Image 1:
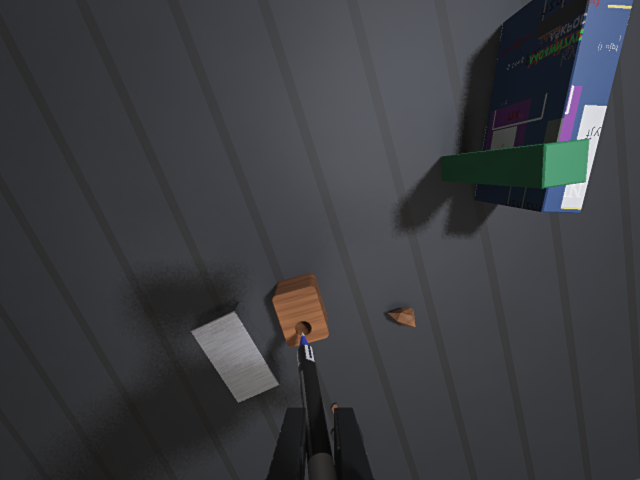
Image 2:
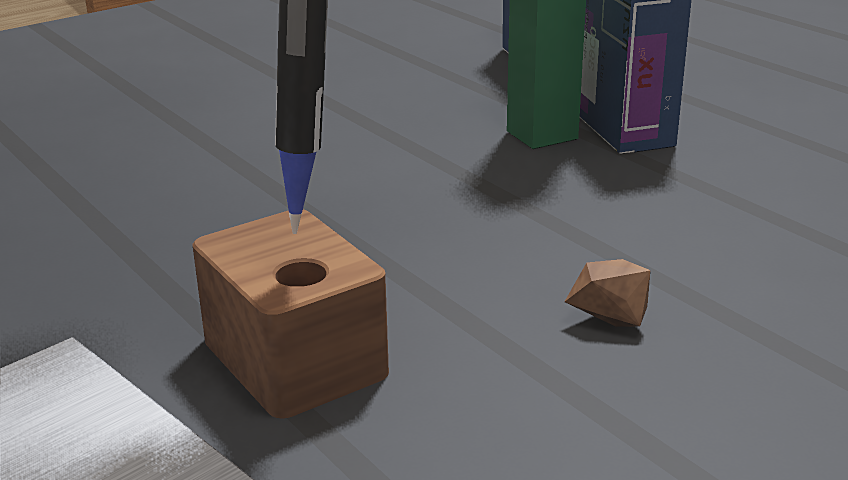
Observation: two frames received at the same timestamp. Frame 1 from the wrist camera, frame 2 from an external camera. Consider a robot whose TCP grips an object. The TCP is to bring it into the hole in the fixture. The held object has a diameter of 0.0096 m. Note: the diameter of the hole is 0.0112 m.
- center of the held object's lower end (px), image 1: (302, 333)
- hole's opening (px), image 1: (303, 329)
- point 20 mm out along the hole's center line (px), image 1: (302, 346)
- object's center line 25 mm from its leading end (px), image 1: (305, 356)
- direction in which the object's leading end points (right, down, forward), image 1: [-0.13, -0.23, 0.96]
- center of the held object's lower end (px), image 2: (294, 233)
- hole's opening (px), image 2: (300, 272)
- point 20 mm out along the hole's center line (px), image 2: (294, 190)
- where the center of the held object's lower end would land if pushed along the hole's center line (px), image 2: (297, 267)
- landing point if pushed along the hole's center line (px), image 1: (302, 326)
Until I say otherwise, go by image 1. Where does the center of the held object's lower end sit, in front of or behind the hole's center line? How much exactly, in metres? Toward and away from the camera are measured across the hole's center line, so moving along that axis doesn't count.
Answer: 0.002 m in front
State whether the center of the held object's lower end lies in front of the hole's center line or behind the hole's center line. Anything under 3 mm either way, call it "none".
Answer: none
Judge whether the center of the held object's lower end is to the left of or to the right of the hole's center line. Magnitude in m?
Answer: 0.000 m
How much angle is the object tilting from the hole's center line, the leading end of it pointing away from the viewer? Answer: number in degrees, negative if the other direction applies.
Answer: 1
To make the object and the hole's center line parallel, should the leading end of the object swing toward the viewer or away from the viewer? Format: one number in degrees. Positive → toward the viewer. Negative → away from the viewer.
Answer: 1
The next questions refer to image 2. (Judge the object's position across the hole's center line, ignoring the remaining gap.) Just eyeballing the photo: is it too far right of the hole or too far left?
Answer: It's too far left.
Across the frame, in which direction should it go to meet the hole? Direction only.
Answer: right
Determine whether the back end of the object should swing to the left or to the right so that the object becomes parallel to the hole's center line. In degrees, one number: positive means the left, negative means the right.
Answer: 6
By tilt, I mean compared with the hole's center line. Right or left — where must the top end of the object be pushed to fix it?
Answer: It must be pushed to the left.
